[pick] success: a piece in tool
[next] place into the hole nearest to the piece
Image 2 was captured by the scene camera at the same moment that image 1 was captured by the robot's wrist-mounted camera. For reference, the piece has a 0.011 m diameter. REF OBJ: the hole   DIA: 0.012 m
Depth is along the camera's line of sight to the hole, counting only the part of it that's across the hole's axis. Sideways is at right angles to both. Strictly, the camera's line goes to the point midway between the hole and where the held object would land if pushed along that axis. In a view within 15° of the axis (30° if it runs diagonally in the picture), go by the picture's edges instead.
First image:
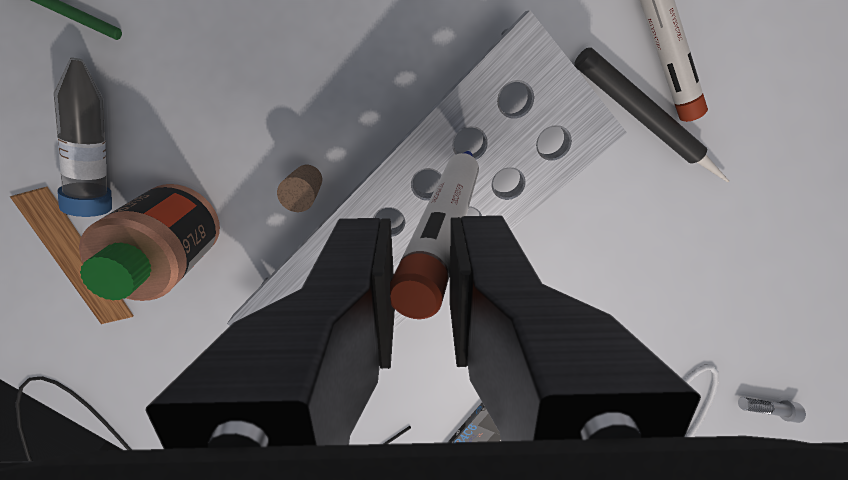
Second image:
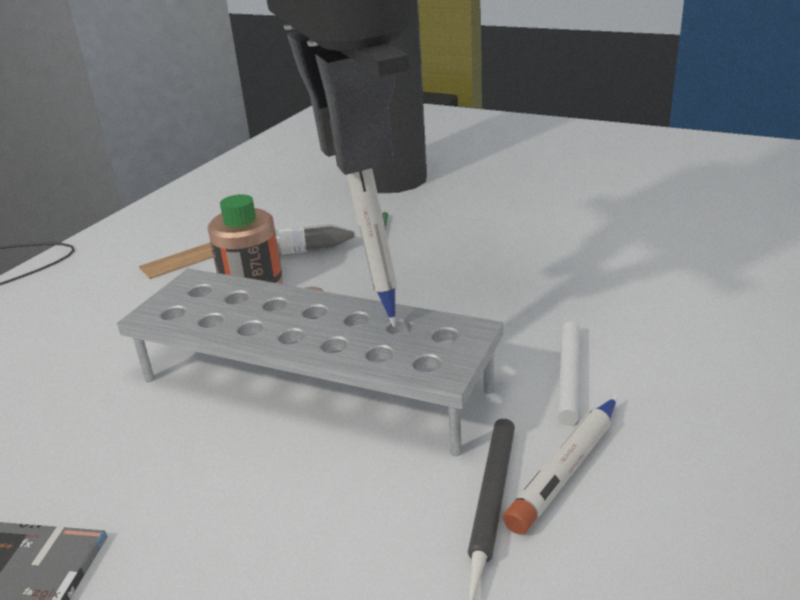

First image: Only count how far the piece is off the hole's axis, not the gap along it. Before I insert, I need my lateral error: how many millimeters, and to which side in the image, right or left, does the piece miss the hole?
1.3 mm, left

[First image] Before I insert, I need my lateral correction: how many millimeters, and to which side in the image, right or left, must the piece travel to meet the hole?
1.3 mm, right

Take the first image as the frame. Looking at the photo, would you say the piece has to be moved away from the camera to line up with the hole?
No

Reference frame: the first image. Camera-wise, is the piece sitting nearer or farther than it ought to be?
farther

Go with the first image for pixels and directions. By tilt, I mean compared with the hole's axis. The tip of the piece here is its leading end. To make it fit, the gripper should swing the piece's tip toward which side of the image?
Left

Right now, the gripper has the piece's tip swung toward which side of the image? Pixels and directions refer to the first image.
Right

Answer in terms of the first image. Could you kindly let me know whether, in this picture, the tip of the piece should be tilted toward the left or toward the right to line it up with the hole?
The tip should be tilted toward the left.
